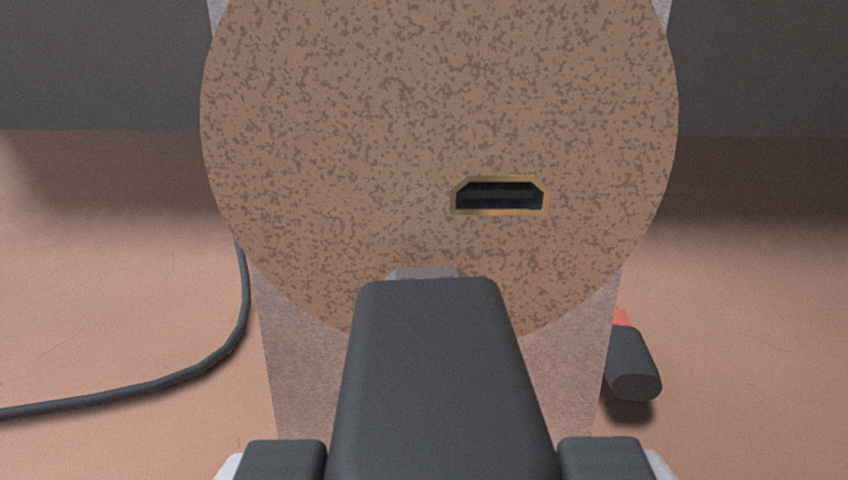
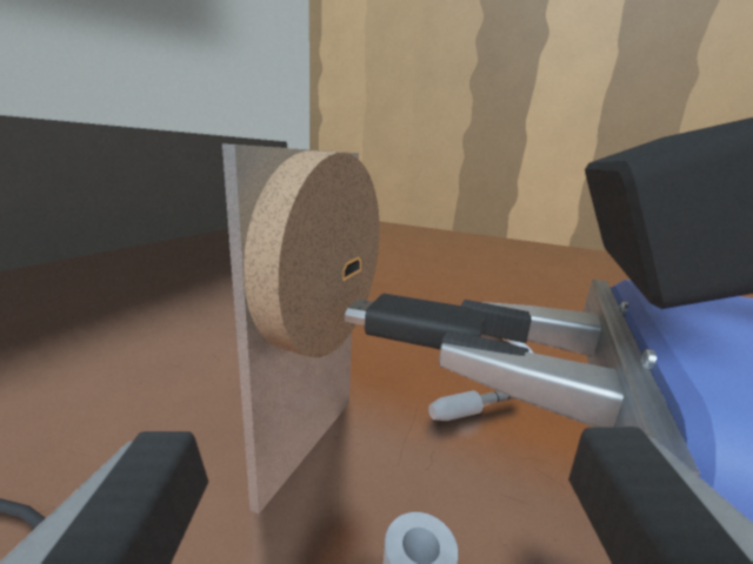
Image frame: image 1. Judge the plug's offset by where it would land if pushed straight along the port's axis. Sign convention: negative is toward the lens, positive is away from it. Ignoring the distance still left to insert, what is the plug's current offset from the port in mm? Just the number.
10
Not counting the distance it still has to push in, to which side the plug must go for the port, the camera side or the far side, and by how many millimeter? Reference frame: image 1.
To the camera side, 10 mm.
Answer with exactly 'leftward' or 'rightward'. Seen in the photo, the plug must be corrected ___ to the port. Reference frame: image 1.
rightward
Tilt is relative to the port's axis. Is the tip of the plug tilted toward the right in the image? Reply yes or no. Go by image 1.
no
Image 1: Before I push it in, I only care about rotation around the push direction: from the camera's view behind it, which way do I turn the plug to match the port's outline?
Clockwise
